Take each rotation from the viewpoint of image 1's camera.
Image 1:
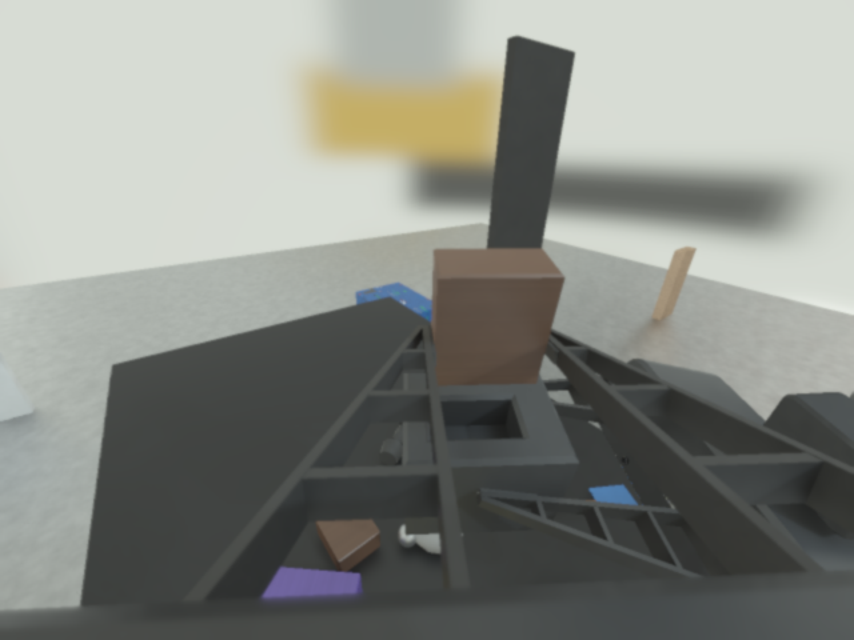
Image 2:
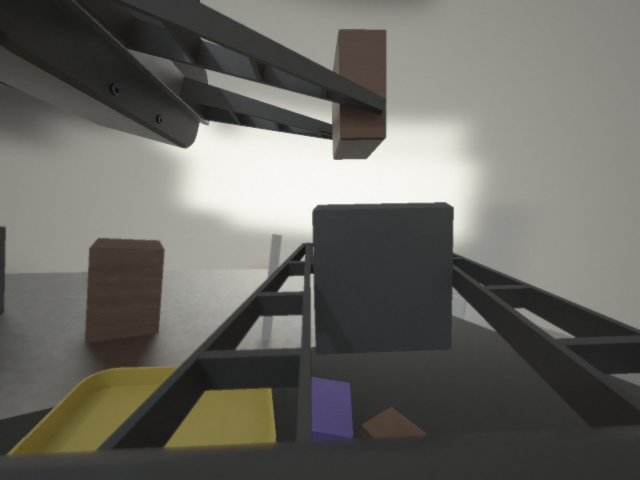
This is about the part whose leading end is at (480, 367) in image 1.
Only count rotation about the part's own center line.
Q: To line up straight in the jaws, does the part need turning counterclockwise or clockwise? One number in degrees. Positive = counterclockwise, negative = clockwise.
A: 0
